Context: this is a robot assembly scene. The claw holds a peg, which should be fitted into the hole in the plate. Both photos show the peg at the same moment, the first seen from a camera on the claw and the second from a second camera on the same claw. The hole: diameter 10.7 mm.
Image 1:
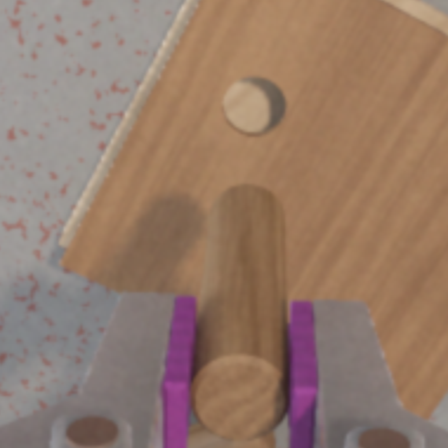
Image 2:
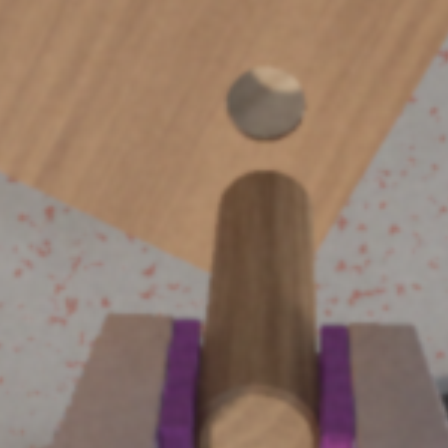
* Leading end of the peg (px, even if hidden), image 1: (247, 216)
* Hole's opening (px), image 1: (254, 107)
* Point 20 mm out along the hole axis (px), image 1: (253, 151)
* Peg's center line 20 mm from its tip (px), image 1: (244, 285)
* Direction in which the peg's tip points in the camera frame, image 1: [0.01, -0.36, 0.93]
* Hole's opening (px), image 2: (265, 105)
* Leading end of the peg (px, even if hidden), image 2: (265, 211)
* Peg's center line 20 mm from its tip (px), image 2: (262, 297)
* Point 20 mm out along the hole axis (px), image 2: (262, 163)
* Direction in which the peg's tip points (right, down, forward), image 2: [0.01, -0.36, 0.93]
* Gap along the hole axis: 39.0 mm
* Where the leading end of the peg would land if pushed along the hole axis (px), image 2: (270, 89)
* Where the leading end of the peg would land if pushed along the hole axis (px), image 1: (251, 119)
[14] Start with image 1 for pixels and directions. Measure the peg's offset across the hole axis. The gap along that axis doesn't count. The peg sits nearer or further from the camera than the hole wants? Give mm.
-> Further, 2.2 mm.
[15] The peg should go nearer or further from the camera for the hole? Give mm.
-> Nearer, 2.2 mm.
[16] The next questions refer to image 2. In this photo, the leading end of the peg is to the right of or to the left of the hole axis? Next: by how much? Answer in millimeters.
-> 0.5 mm right
